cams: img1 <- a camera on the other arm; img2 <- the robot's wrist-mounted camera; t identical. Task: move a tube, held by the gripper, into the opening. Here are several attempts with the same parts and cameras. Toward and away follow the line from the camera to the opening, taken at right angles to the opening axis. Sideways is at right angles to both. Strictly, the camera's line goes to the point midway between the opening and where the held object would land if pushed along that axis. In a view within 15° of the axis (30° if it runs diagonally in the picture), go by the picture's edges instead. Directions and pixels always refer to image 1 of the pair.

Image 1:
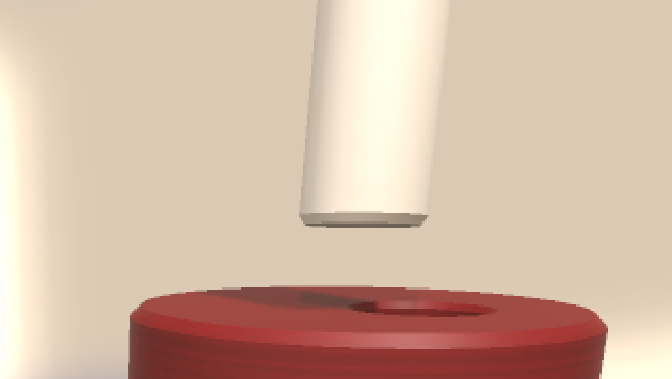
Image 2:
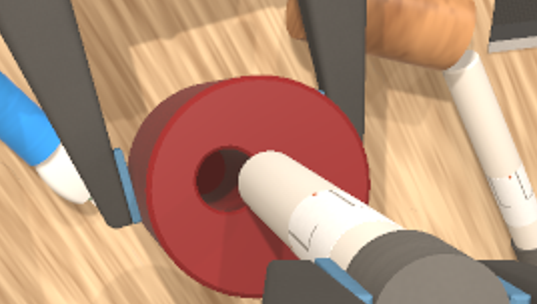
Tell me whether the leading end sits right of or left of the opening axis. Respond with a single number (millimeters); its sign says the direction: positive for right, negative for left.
-7
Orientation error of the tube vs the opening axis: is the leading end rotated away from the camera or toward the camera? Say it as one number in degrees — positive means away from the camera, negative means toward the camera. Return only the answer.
-5.1
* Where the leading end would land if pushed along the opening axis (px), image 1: [354, 307]

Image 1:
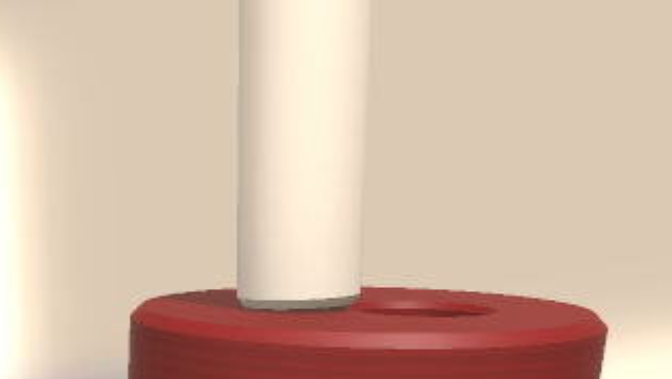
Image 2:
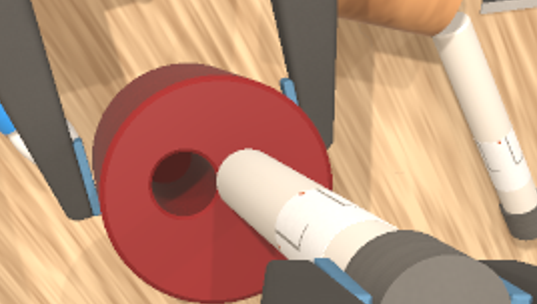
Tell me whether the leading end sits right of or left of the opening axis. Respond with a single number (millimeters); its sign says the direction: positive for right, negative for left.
-13
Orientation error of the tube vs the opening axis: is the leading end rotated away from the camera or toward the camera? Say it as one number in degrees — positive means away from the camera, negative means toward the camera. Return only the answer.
-0.2
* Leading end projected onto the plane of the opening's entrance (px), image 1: [297, 307]

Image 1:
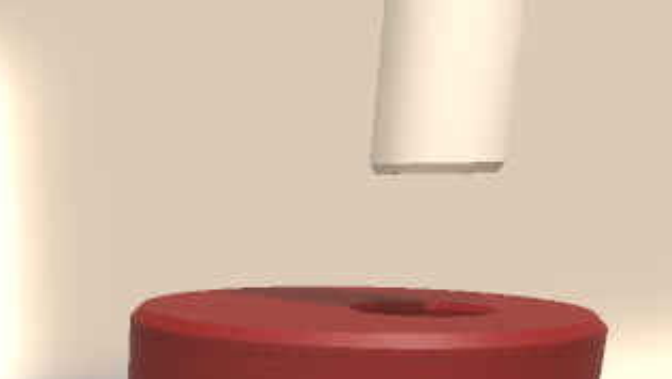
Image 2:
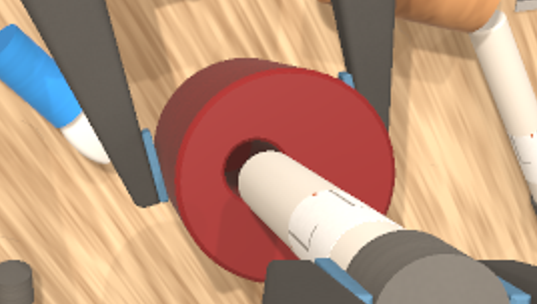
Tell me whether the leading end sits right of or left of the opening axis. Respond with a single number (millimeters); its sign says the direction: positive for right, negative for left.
0
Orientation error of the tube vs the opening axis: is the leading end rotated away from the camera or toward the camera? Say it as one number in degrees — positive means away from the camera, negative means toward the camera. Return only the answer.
0.0
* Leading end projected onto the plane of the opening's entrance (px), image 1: [420, 308]

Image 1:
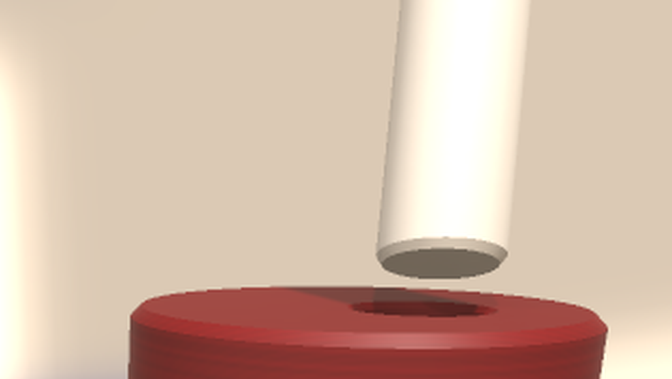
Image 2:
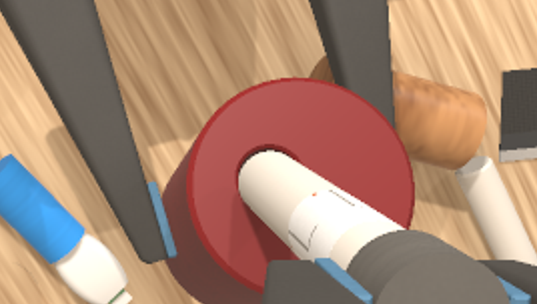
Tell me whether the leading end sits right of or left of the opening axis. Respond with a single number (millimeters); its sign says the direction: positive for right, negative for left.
+1
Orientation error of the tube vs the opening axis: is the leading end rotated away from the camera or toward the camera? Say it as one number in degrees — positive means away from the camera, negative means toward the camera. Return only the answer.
-20.2
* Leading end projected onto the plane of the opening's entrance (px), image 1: [434, 307]

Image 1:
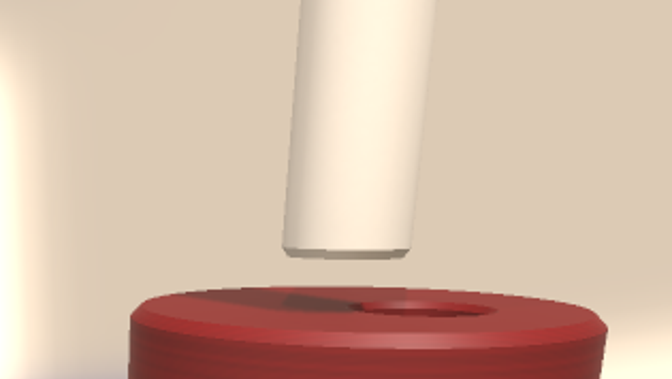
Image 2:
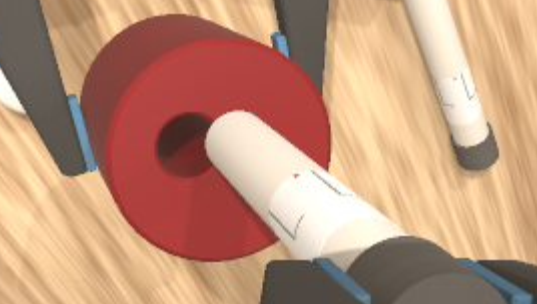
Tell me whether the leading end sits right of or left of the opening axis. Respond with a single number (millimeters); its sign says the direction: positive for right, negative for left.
-8
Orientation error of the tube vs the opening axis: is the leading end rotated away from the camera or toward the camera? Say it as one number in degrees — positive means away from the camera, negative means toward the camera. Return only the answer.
-0.9
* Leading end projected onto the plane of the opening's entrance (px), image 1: [340, 309]

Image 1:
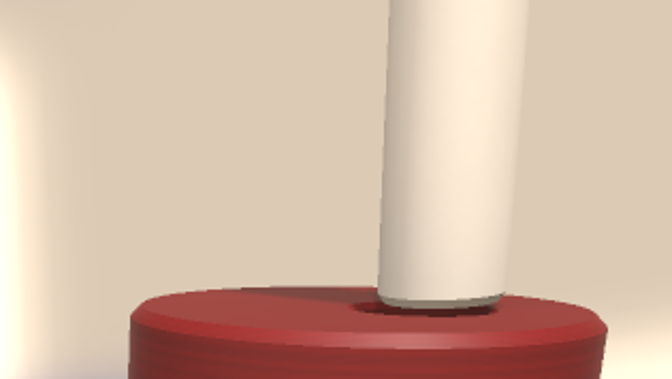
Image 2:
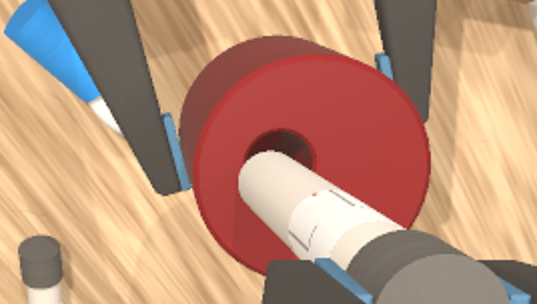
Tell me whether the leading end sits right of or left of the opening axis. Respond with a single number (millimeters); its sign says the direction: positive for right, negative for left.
+2
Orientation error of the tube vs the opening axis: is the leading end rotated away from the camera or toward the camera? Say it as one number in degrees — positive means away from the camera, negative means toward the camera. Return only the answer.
+3.2
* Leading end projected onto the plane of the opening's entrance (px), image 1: [439, 305]
